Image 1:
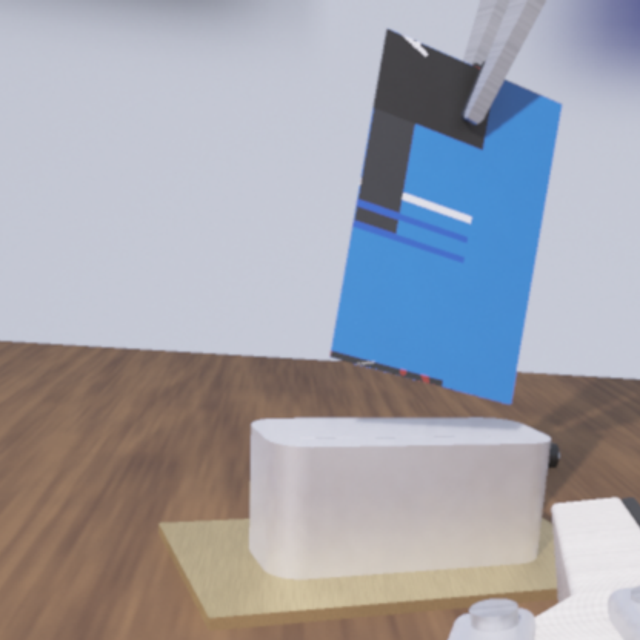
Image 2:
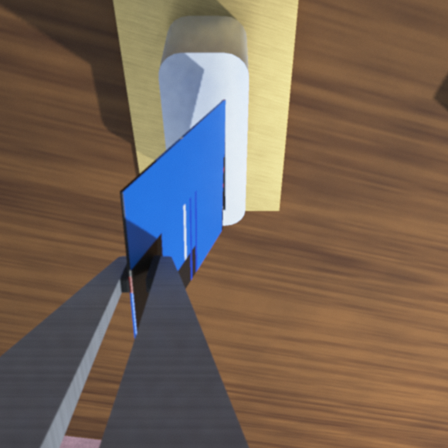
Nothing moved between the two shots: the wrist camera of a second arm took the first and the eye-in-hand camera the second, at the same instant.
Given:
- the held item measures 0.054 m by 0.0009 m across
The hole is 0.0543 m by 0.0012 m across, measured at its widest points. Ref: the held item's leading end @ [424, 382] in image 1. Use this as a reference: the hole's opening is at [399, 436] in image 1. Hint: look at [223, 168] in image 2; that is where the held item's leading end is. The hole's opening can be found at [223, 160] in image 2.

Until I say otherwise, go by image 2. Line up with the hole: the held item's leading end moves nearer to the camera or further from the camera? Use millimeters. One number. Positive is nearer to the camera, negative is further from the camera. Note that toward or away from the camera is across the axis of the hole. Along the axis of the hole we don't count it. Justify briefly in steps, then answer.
Image 2: leading end at [223, 168], hole at [223, 160]
Image 1: leading end at [424, 382], hole at [399, 436]
Let g be the gap along the axis, d the offset away from image 2's camera, and s the offset to the right in image 2
s ≈ -0.1 mm
In image 2 it looks 3.3 mm out along the axis: 0.56 g + 0.83 d = 3.3
In image 1 it looks 15.0 mm out along the axis: 0.98 g - 0.07 d - 0.2 s = 15.0
Solving: g = 14.9 mm, d = -6.0 mm
Answer: -6.0

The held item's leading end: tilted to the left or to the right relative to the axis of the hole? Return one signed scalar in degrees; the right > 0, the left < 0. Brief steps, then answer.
Leading end at [223, 168]
50 mm back along its center line: [179, 225]
If it were straight, that would be at [221, 257]
The difference has a component of 42.4 px to the left
At about 3.09 px/mm, that's 42.4 / 3.09 = 13.7 mm
Its tail end leans asin(13.7 / 50) = 16° that way, so its leading end points to the right
Answer: +16

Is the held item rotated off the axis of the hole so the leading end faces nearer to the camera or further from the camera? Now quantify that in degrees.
Further, 13°
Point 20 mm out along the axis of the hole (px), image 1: [404, 362]
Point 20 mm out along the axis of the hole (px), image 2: [223, 188]
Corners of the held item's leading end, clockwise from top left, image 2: [223, 102], [225, 103], [223, 225], [220, 225]
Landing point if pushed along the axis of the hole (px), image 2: [223, 147]
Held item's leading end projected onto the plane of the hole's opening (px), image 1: [420, 436]

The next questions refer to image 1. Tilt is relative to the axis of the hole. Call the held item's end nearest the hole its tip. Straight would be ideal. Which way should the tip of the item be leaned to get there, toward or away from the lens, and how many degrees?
Away from the lens, 20°

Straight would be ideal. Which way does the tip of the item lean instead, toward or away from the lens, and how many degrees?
Toward the lens, 20°
